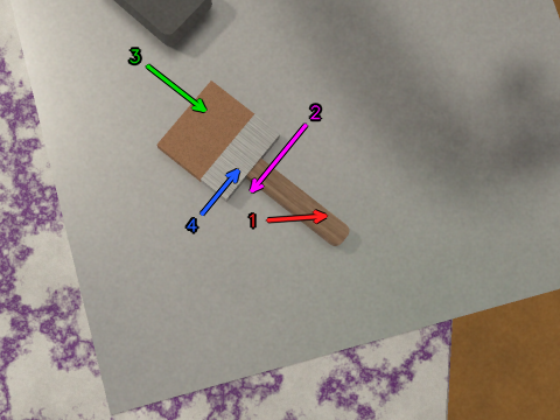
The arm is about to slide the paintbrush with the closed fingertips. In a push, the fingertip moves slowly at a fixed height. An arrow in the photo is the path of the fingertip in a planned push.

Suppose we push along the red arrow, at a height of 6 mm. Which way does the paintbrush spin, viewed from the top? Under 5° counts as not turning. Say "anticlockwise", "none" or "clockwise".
anticlockwise
